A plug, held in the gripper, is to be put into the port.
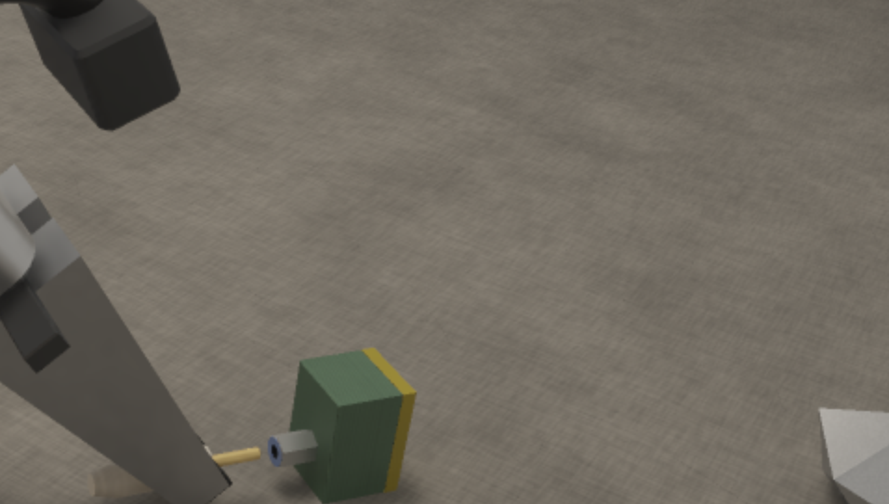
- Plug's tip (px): [259, 452]
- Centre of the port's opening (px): [274, 451]
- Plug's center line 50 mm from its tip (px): [110, 481]
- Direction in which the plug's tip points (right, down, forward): [0.91, -0.13, 0.38]
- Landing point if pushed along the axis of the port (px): [277, 449]
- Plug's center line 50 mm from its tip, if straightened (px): [110, 480]
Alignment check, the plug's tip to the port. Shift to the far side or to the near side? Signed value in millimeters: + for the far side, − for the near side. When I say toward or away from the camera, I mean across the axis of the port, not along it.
2.1
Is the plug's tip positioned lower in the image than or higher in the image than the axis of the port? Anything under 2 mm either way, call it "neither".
neither
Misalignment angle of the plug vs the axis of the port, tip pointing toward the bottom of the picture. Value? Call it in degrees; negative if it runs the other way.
0
